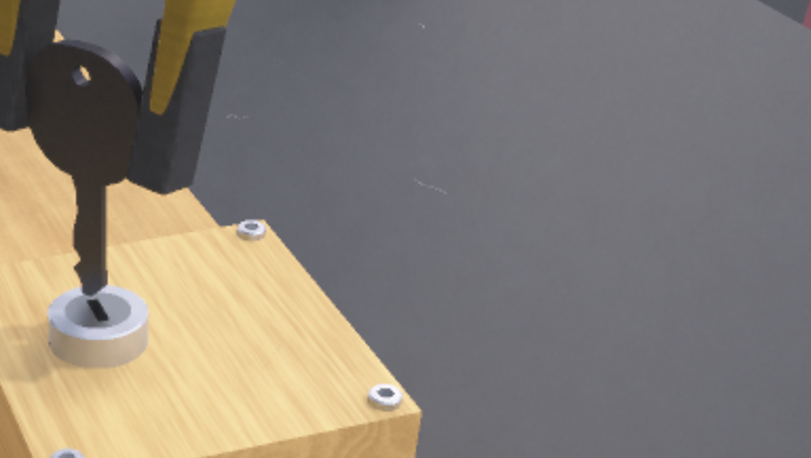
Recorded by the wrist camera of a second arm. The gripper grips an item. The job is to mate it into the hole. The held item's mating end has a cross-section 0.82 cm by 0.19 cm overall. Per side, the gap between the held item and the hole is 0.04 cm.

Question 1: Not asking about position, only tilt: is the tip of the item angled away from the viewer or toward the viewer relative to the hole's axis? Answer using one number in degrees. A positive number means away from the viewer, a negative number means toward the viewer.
+1

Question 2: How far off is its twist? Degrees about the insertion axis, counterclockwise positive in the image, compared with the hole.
+37

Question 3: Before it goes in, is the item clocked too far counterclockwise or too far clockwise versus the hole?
counterclockwise

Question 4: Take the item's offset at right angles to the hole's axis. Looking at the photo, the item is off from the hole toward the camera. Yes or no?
No

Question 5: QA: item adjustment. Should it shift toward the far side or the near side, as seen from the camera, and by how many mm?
Near side, 4.3 mm
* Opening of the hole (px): (98, 310)
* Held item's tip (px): (89, 293)
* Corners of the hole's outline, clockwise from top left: (86, 300), (97, 298), (110, 320), (98, 322)
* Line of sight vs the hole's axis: 58 degrees
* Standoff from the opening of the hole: 0.16 cm
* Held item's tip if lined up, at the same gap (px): (97, 303)
